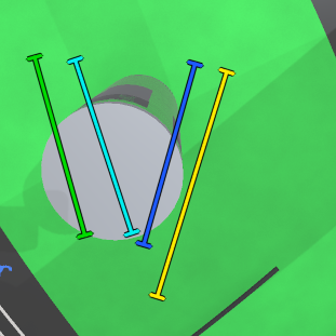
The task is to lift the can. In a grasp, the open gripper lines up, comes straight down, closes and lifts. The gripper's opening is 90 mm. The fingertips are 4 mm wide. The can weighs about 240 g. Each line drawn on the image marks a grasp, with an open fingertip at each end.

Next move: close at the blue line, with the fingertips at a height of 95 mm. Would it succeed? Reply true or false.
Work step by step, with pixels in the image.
Open fingertips: [143, 244] and [195, 63]
Way in: clear.
The fingers overlap it by 39 mm from their tips.
They meet a corner or a slope.
That's too steep for friction to hold.
Answer: false
